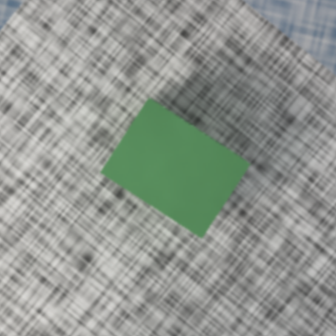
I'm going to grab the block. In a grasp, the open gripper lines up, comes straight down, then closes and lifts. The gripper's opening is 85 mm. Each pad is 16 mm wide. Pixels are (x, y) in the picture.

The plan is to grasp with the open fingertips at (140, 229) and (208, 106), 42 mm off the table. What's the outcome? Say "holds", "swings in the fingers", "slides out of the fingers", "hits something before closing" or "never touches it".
holds
